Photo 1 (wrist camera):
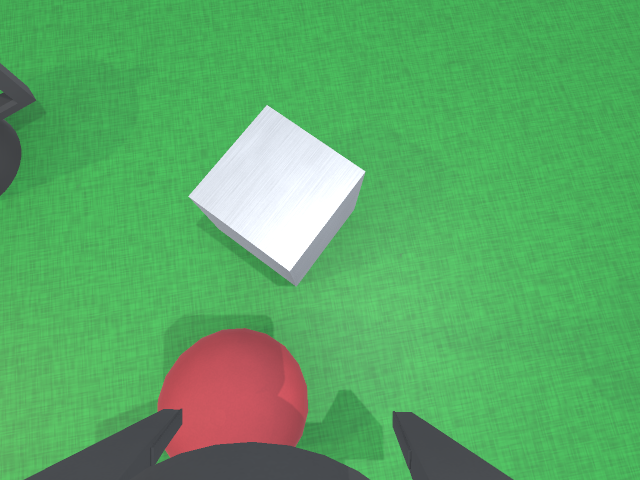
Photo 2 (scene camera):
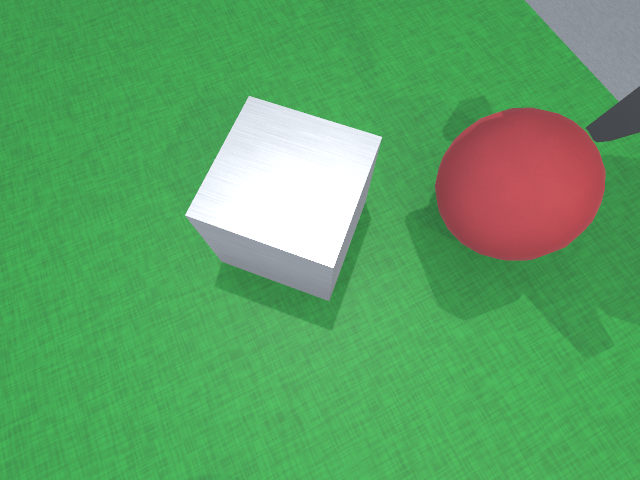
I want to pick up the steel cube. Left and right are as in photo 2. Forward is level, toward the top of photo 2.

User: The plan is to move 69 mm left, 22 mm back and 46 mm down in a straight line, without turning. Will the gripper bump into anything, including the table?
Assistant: No.
